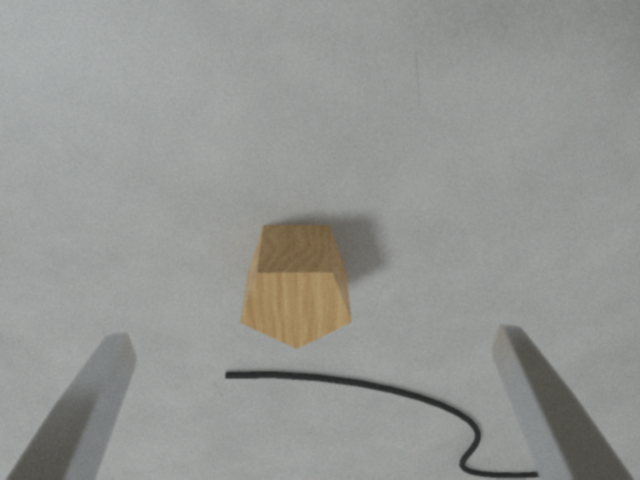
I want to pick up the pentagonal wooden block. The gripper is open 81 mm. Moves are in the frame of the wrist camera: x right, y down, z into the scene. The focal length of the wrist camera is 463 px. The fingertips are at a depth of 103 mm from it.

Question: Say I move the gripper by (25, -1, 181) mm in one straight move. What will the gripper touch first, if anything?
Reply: The pentagonal wooden block

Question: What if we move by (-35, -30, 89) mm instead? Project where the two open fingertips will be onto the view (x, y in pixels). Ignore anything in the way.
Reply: (135, 224) and (331, 221)

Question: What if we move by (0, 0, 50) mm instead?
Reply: (194, 310) and (438, 305)

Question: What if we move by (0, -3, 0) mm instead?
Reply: (132, 331) and (495, 323)

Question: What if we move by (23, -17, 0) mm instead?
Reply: (238, 267) and (600, 260)
